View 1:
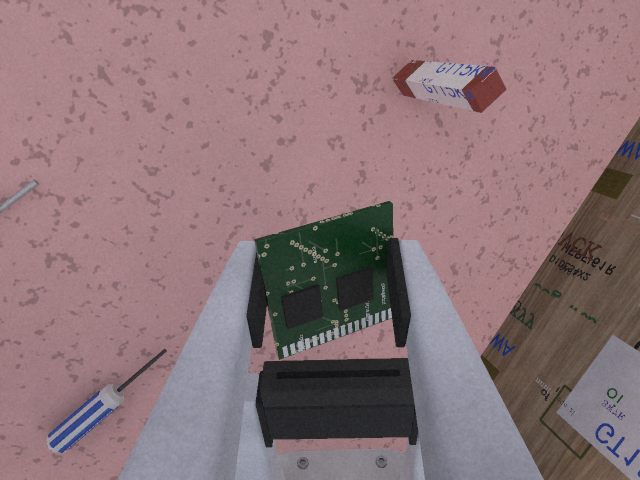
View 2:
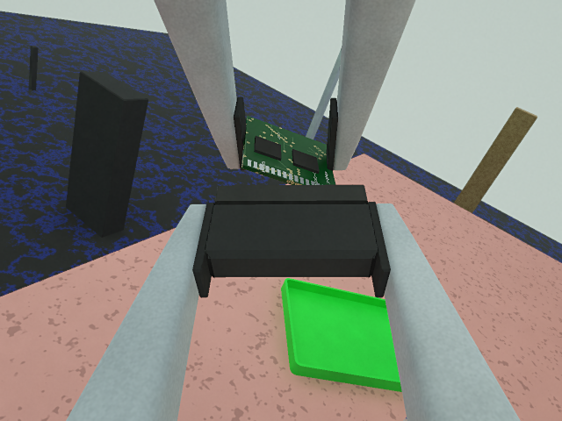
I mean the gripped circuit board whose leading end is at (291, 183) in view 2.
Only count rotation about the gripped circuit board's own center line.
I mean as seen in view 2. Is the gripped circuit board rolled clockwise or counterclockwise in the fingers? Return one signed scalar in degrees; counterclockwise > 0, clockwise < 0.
-23
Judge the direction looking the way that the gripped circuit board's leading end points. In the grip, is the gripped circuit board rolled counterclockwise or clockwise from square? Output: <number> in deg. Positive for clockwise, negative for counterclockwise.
-23
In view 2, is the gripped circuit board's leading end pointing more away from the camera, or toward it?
toward
